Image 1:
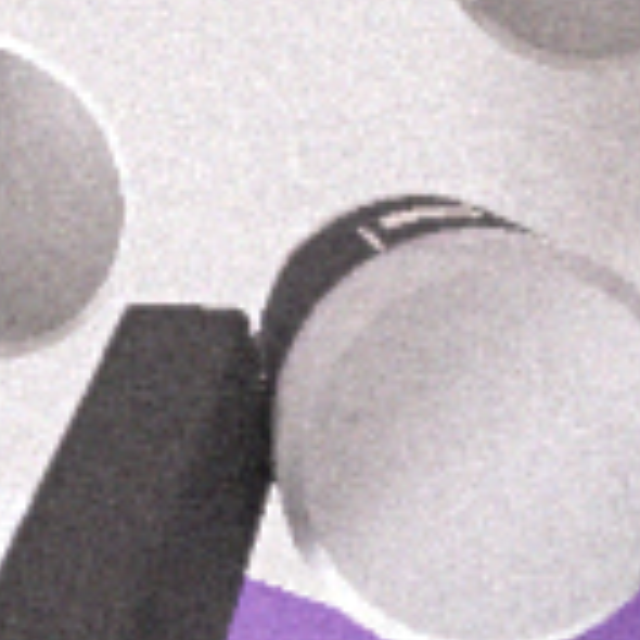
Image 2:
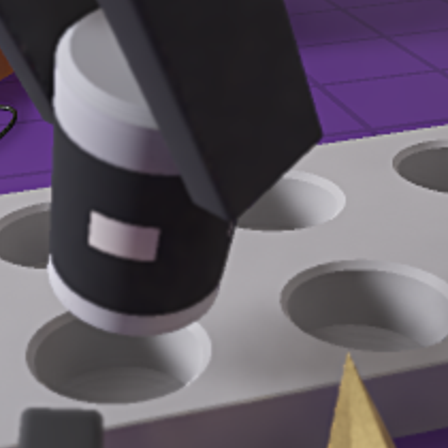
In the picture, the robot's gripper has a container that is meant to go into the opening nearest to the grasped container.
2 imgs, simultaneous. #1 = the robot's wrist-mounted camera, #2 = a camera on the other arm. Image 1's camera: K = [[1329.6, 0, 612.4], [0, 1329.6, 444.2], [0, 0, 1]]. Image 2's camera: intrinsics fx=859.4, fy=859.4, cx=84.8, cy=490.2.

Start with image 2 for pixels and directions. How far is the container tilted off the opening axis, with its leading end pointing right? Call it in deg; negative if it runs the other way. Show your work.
Leading end at [133, 279]
30 mm back along its center line: [151, 160]
If it were straight, that would be at [129, 139]
The difference has a component of 20.2 px right
At about 5.24 px/mm, that's 20.2 / 5.24 = 3.9 mm
Its rear end leans asin(3.9 / 30) = 7° that way, so its leading end points left
Final answer: -7
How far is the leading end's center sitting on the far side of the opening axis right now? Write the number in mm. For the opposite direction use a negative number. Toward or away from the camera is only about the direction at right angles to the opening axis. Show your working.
Image 2: leading end at [133, 279], opening at [117, 348]
Image 1: leading end at [412, 348], opening at [429, 364]
Let g be the gap along the axis, d the offset away from image 2's camera, and s the offset to the right in image 2
s ≈ 4.0 mm
In image 2 it looks 14.8 mm out along the axis: 0.84 g + 0.55 d - 0.01 s = 14.8
In image 1 it looks -2.8 mm across the axis (right is positive): -1.0 d - 0.03 s = -2.8
Solving: g = 15.9 mm, d = 2.7 mm
Final answer: +2.7
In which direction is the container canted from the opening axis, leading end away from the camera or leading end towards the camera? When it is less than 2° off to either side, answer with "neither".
Away
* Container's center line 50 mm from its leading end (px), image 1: [502, 459]
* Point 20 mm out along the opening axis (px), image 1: [408, 394]
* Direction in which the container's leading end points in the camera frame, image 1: [-0.29, -0.26, 0.92]
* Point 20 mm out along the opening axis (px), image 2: [114, 268]
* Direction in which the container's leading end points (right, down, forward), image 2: [-0.06, 0.54, 0.84]
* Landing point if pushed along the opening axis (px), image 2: [135, 341]
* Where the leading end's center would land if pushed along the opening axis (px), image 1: [428, 328]
